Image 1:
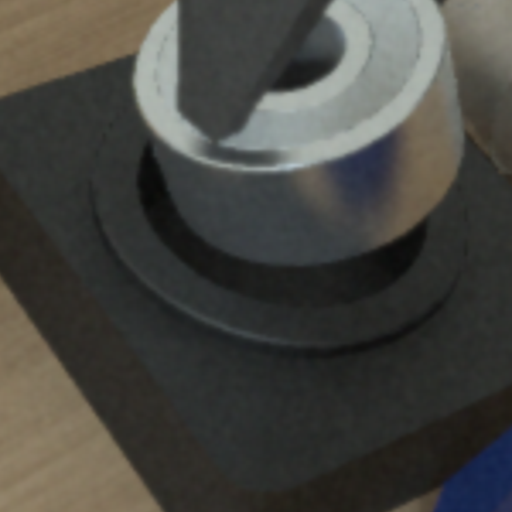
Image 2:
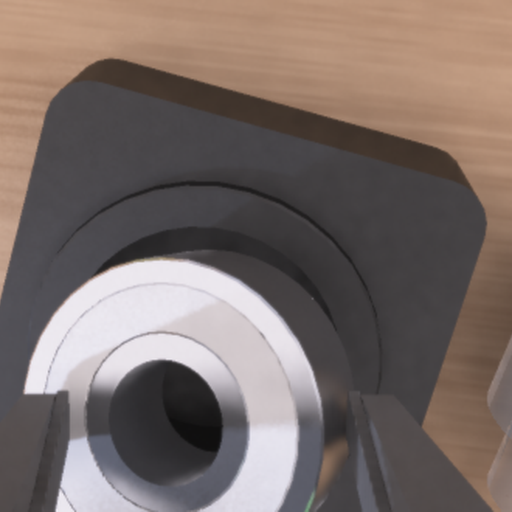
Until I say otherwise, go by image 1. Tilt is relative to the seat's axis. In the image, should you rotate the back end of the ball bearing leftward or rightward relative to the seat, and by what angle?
Rightward, 21°
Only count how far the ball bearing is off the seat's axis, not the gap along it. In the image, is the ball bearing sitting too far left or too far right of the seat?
Right
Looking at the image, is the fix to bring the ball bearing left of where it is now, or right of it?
The fix is to bring it left.
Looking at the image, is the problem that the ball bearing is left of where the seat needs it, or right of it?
It's right of it.
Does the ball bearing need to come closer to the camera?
Yes.
